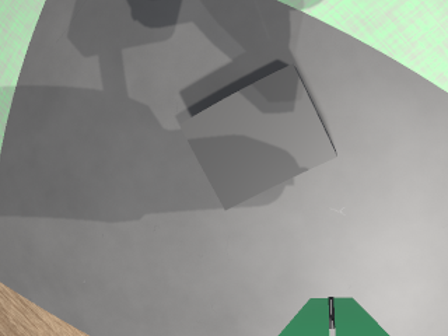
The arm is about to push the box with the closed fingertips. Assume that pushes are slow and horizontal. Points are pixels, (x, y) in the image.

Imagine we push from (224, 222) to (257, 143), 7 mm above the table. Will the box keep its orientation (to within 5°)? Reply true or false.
true

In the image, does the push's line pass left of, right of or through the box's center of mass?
Through it

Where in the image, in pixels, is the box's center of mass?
(260, 136)

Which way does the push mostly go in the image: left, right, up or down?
up
